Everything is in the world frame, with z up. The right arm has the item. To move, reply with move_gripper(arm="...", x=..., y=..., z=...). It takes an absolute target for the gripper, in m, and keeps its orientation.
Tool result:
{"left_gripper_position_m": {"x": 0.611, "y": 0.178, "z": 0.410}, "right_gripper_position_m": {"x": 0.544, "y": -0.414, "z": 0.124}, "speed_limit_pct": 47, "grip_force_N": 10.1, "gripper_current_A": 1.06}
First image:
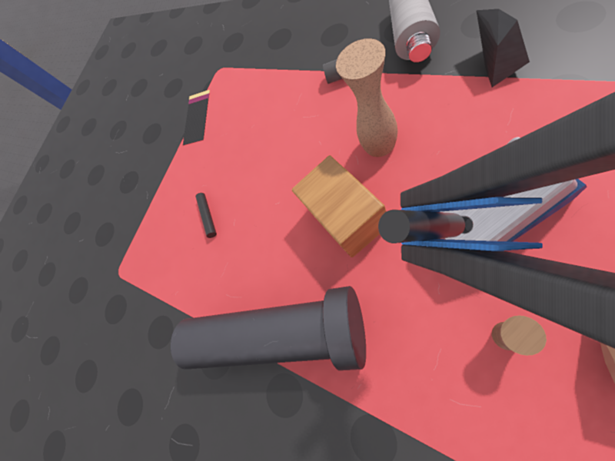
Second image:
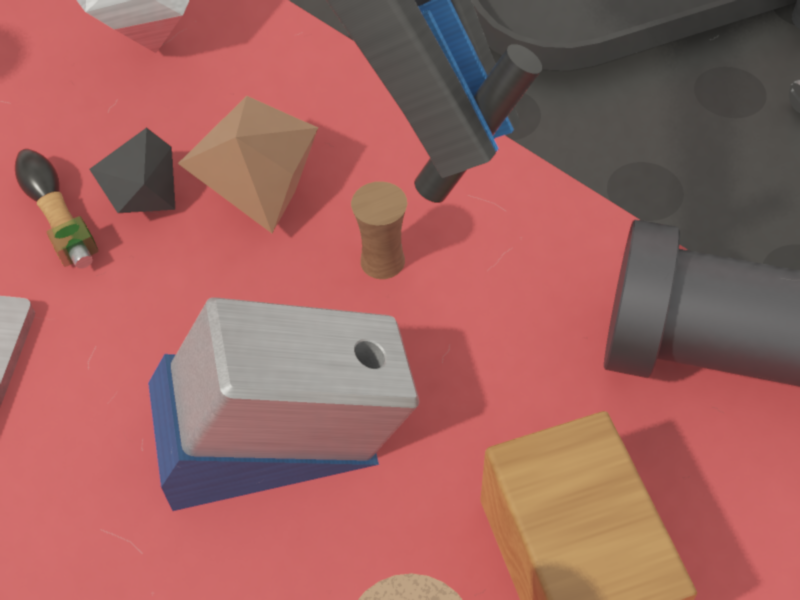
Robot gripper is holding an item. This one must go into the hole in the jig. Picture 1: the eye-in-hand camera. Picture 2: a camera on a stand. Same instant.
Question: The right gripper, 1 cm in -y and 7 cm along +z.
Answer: move_gripper(arm="right", x=0.544, y=-0.424, z=0.194)
